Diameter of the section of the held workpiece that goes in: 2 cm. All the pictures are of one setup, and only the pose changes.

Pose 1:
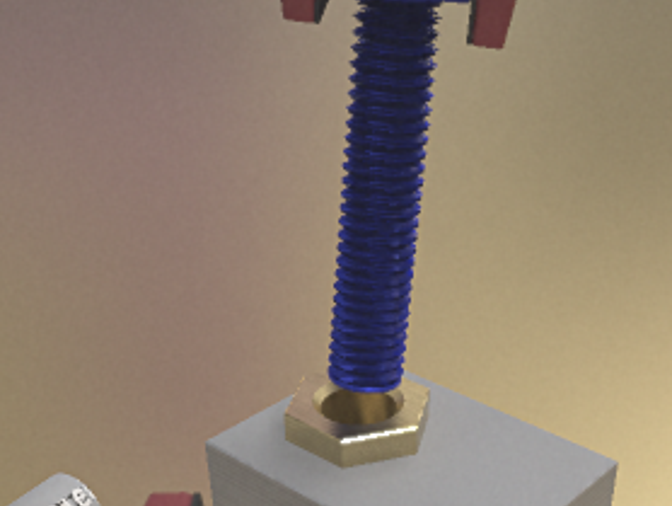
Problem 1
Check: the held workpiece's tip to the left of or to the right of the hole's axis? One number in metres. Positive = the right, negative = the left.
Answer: 0.0018
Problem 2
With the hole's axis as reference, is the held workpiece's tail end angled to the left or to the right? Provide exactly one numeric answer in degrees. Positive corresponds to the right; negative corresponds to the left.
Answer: 6
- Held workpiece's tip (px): x=364, y=379
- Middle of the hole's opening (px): x=358, y=400

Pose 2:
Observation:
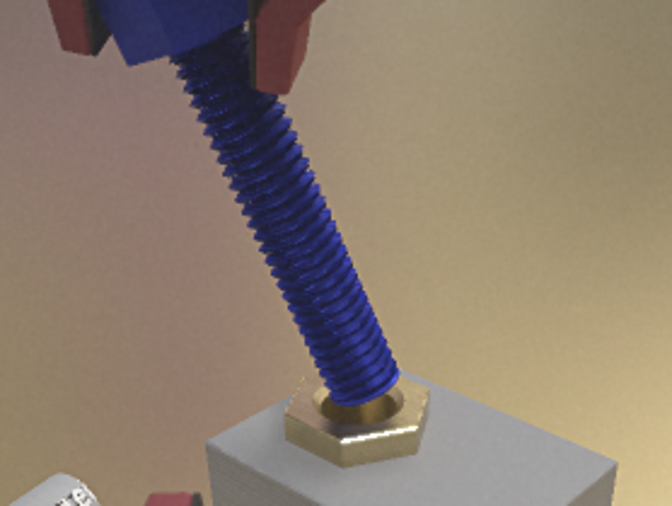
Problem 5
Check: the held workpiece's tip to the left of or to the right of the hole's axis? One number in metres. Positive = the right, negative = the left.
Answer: 0.0022
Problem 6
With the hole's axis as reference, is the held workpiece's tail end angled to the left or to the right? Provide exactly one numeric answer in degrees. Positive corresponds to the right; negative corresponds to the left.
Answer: -21
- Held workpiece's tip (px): x=366, y=386
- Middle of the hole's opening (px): x=358, y=400

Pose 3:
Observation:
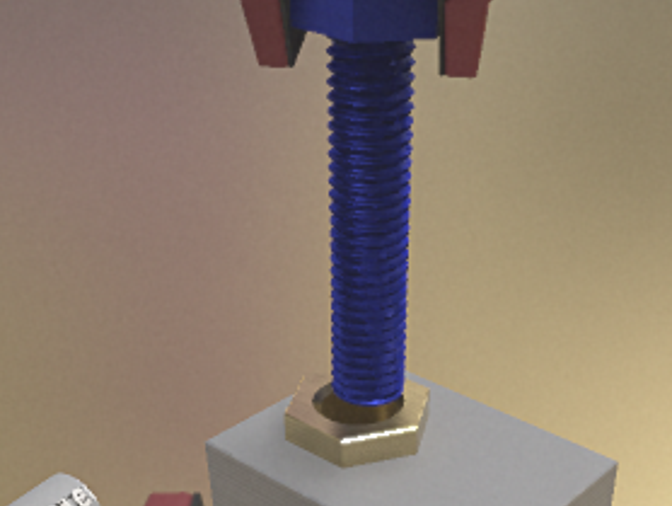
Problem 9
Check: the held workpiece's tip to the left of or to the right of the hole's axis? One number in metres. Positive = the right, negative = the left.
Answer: 0.0027
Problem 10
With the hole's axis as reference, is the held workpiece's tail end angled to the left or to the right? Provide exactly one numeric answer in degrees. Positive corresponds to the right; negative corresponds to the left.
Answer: 1
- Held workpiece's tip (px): x=368, y=388
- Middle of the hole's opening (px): x=358, y=400

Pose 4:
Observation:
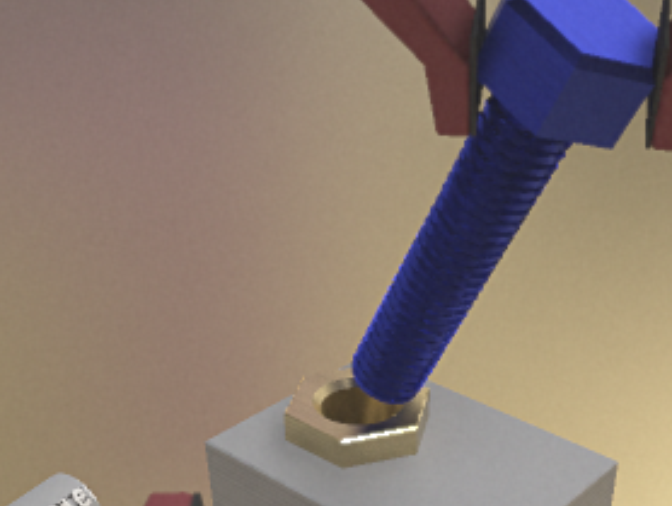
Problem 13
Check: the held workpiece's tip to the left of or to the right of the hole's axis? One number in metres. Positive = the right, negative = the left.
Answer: 0.0071
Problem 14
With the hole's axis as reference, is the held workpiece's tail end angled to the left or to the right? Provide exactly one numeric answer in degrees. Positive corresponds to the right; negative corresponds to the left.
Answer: 21
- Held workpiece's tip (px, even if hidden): x=385, y=376
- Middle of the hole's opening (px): x=358, y=400

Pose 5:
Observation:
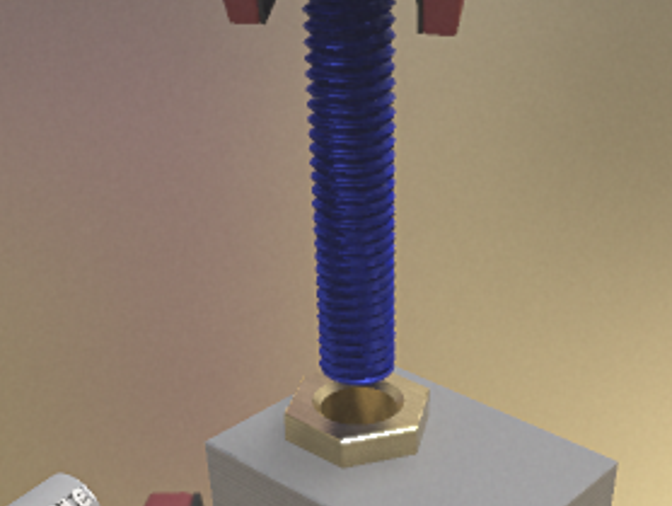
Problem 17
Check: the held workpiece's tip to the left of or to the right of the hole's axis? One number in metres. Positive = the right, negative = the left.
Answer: 0.0000
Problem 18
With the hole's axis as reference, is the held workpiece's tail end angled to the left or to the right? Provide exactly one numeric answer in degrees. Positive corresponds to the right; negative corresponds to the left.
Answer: 0
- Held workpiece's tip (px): x=357, y=367
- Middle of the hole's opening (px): x=358, y=400

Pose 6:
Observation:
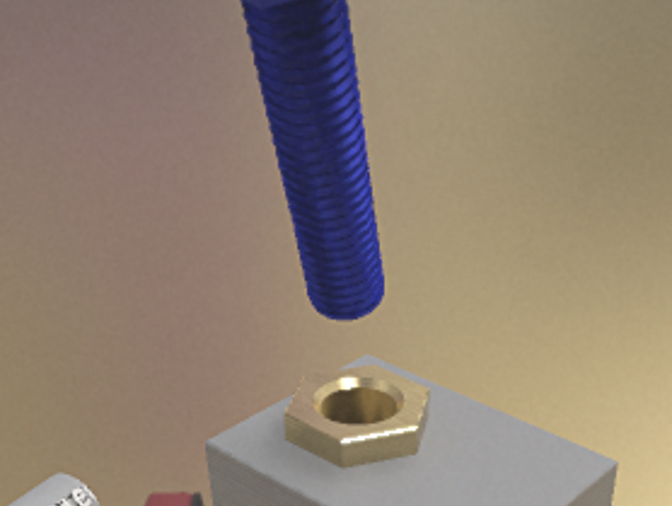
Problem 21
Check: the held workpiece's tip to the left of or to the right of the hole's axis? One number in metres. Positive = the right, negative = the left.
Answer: -0.0022
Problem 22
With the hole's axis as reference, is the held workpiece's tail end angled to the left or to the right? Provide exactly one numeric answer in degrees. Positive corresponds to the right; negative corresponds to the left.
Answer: -6
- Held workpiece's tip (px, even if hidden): x=347, y=292
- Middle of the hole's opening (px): x=358, y=400

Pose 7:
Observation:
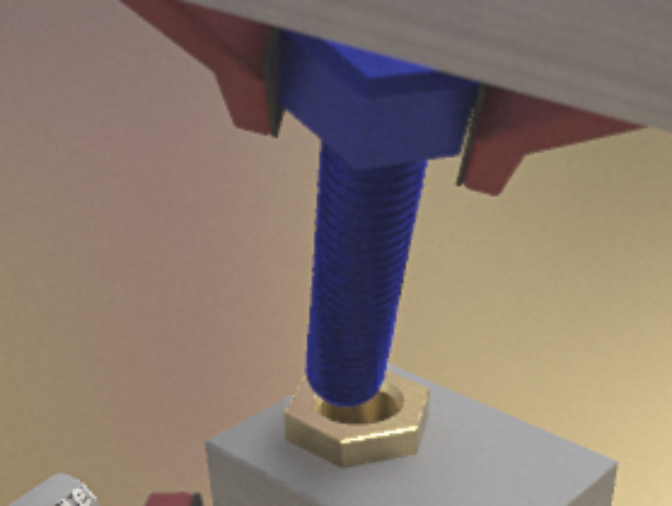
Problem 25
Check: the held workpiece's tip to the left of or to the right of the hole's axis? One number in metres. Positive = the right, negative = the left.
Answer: -0.0033
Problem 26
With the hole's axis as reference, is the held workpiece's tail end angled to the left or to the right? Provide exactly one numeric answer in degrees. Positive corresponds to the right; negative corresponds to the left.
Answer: 5
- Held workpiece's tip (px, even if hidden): x=344, y=374
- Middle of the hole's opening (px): x=358, y=400

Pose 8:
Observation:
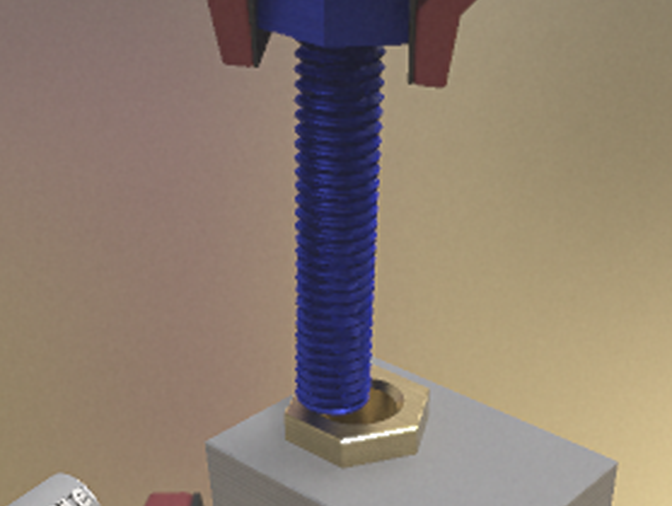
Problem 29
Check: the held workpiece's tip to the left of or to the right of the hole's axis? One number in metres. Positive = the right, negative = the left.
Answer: -0.0068
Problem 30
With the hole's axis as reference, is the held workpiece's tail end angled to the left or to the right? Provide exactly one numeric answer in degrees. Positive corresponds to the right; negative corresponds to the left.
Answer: 3
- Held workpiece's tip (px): x=332, y=397
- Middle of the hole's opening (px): x=358, y=400
